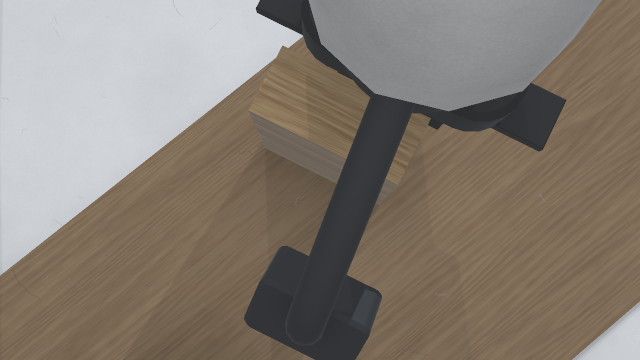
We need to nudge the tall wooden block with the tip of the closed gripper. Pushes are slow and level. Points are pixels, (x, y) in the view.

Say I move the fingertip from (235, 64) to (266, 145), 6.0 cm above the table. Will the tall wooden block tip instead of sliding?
No.
